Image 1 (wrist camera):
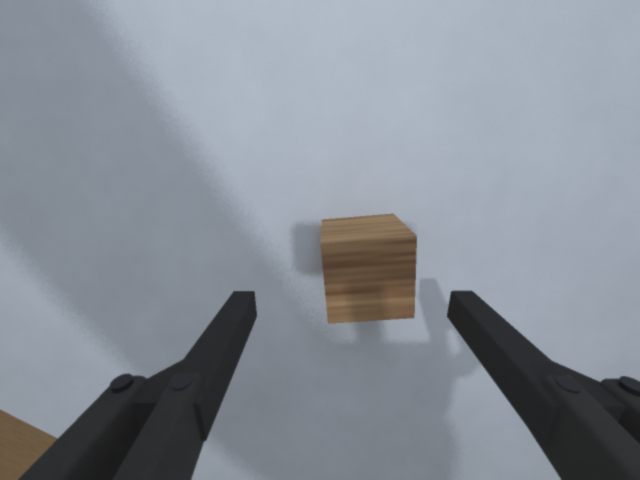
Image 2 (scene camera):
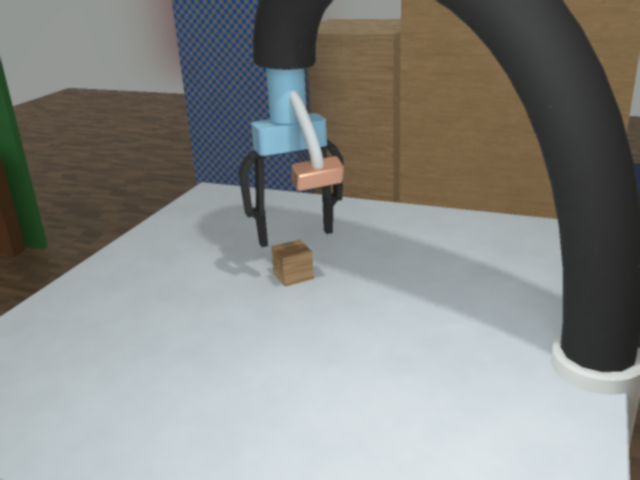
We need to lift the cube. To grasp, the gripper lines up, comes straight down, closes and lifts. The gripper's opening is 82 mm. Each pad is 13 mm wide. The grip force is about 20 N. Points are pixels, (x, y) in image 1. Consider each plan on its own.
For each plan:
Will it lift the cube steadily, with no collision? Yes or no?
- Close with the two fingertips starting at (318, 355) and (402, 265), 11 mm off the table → No
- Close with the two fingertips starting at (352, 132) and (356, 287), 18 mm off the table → No
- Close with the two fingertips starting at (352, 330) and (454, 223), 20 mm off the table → No
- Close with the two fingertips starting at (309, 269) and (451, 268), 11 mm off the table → Yes
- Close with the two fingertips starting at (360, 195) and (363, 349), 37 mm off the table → Yes
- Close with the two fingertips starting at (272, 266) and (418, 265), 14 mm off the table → Yes
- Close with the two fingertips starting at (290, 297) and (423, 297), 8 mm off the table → No
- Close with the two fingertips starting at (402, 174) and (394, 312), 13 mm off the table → Yes
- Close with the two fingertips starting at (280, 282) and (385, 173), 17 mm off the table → No
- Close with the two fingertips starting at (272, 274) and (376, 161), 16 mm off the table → No
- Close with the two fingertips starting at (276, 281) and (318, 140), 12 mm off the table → No
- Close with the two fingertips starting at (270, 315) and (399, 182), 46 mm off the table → No
